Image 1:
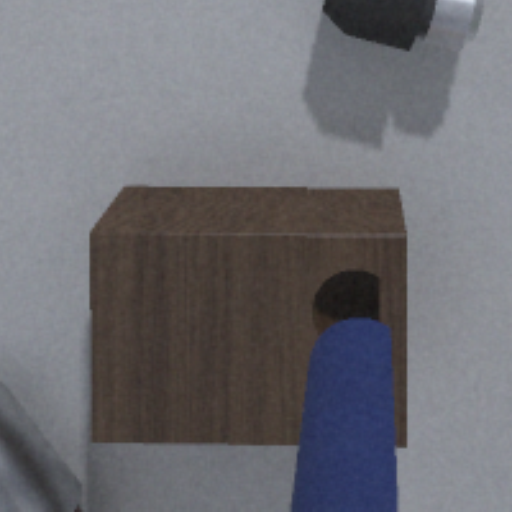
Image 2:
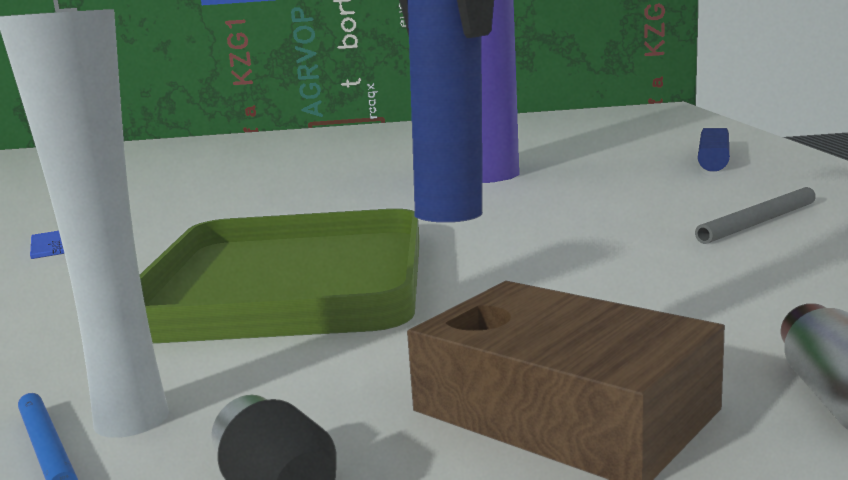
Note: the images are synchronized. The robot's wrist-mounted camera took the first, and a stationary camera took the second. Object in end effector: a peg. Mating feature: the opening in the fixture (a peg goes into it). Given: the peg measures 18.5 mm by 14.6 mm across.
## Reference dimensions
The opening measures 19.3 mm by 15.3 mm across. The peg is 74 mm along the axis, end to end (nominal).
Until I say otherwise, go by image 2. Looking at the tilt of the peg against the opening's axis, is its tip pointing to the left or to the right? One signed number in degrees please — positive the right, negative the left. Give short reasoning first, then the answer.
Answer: Tip at x=448, y=213
50 mm back along its center line: x=444, y=20
If it were straight, that would be at x=436, y=20
The difference has a component of 7.8 px to the right
At about 3.99 px/mm, that's 7.8 / 3.99 = 2.0 mm
Its rear end leans asin(2.0 / 50) = 2° that way, so its tip points to the left
So: -2

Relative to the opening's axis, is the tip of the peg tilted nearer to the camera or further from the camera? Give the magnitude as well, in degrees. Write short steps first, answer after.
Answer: If it were straight, the peg would be seen about 75° from end-on
It's seen about 75° from end-on
Its rear end leans 75 - 75 = 0°
So: 0 degrees

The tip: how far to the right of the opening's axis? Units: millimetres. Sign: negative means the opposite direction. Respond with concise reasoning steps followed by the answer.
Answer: Tip at x=448, y=213, opening at x=477, y=317
Gap along the axis ≈ 33.2 mm
Pushed straight in, it lands at x=455, y=328
Its miss has a component of 22.9 px to the left
Scale that way ≈ 3.54 px/mm
Offset = 22.9 / 3.54 = 6.5 mm
So: -6.5

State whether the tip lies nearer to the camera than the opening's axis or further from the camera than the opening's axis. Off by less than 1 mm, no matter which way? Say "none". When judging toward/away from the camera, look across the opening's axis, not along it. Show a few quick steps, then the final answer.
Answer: Image 2: tip at x=448, y=213, opening at x=477, y=317
Image 1: tip at x=360, y=369, opening at x=354, y=312
Let g be the gap along the axis, d the offset away from image 2's camera, and s the offset to the right in image 2
s ≈ -6.5 mm
In image 2 it looks 28.2 mm out along the axis: 0.93 g + 0.37 d + 0.01 s = 28.2
In image 1 it looks 0.9 mm across the axis (right is positive): 0.61 d - 0.79 s = 0.9
Solving: g = 33.2 mm, d = -6.9 mm
So: nearer
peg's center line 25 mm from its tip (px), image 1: x=358, y=489
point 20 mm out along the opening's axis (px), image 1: x=355, y=372
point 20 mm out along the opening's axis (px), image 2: x=473, y=251
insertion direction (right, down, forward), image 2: [0.07, 0.96, 0.28]
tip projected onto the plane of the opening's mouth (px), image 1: x=357, y=270

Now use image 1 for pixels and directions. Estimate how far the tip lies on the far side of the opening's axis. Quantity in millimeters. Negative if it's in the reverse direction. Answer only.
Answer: -9.5

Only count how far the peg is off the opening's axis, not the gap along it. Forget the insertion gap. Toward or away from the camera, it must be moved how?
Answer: Away from the camera
